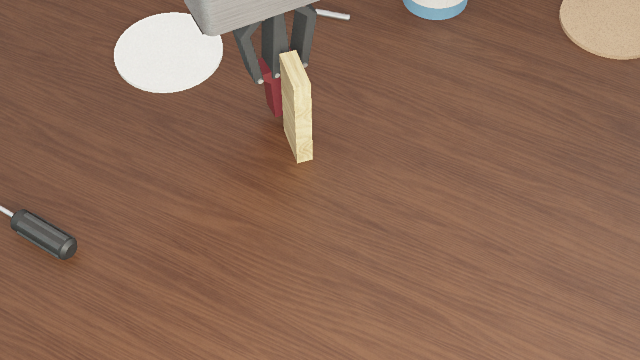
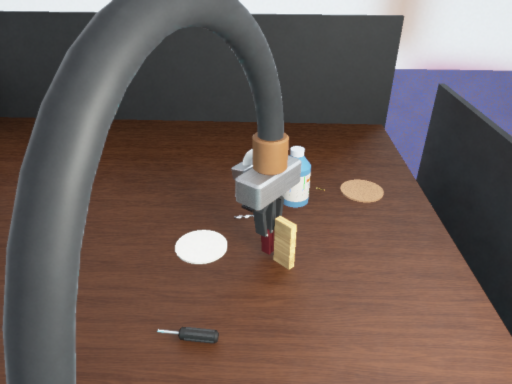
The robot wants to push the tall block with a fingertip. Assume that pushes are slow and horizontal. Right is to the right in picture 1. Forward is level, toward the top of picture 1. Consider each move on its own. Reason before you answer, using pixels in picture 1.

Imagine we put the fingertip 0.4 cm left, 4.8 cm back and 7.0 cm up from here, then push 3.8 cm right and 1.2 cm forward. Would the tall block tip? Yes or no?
Center of mass: (296, 108)
Path: (268, 93) to (316, 81)
The push is 8.1 cm up, and the edge of the base is 0.8 cm past the center of mass.
Tipping takes table friction over about 0.1, and most tables have more.
Answer: Yes

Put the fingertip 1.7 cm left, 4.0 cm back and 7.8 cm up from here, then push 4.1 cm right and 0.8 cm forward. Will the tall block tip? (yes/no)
Center of mass: (296, 108)
Path: (252, 80) to (304, 72)
The push is 8.9 cm up, and the edge of the base is 0.7 cm past the center of mass.
Tipping takes table friction over about 0.1, and most tables have more.
Answer: yes

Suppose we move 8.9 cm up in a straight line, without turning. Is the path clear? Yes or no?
Path of the gripper's tip: (279, 107) to (274, 33)
Height above the table: 1.1 cm to 10.0 cm
Nothing is in the way.
Answer: Yes

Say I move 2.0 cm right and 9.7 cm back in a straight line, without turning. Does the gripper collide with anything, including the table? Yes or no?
Path of the gripper's tip: (279, 107) to (300, 196)
Height above the table: 1.1 cm to 1.1 cm
After 0.4 cm, a finger hits the tall block at (280, 78).
Answer: Yes
